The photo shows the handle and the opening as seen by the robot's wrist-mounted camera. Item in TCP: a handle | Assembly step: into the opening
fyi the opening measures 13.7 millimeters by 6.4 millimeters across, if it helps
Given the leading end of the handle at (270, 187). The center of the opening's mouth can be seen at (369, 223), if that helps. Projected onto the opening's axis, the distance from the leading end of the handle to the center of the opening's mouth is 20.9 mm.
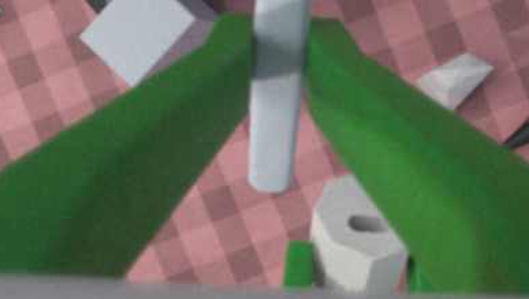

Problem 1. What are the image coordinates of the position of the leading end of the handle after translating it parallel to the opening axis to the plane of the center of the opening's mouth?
(267, 230)

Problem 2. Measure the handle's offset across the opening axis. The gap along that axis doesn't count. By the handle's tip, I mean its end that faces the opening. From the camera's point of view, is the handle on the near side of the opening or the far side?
The near side.

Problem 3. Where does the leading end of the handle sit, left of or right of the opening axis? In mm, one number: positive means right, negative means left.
-31

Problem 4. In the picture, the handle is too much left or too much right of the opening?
Too much left

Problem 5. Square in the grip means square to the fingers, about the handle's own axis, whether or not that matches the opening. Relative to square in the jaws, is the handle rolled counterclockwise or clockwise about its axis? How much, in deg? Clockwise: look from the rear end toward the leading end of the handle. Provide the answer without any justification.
clockwise, 1 degree

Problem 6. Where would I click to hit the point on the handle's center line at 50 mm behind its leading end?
(278, 66)

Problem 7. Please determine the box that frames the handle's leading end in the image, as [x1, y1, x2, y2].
[257, 183, 282, 192]

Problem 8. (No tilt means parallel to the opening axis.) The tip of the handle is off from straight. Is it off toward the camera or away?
away

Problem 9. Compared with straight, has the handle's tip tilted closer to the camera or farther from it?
Farther from the camera.

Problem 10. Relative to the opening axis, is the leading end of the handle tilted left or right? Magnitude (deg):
left, 1 degree

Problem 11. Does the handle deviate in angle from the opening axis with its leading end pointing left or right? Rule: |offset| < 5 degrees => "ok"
ok
